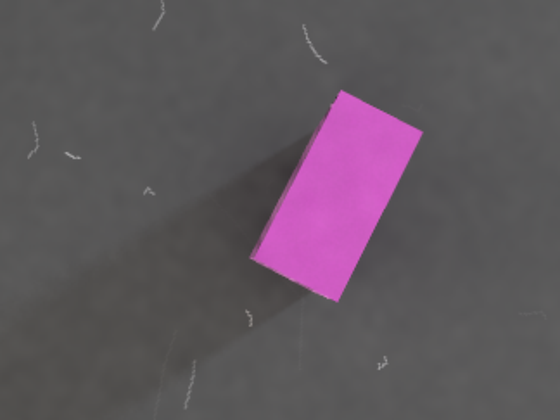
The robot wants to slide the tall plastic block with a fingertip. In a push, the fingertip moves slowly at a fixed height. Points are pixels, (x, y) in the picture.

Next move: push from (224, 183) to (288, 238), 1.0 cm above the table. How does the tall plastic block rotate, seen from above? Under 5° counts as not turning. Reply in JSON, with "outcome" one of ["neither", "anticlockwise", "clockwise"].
{"outcome": "anticlockwise"}
